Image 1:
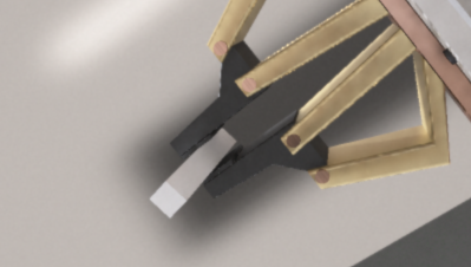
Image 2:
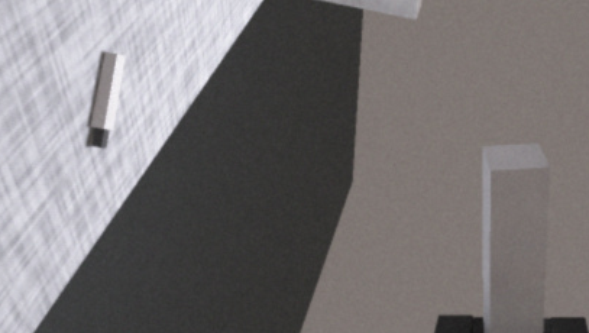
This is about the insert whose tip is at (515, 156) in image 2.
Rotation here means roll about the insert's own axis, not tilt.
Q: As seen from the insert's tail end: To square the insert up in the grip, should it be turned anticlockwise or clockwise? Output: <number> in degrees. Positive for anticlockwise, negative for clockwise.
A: 10

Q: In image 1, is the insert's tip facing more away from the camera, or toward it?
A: Toward

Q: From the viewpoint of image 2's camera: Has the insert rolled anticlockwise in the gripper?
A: Yes

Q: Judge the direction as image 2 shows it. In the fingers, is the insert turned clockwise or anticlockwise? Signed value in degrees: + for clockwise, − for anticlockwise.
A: -10
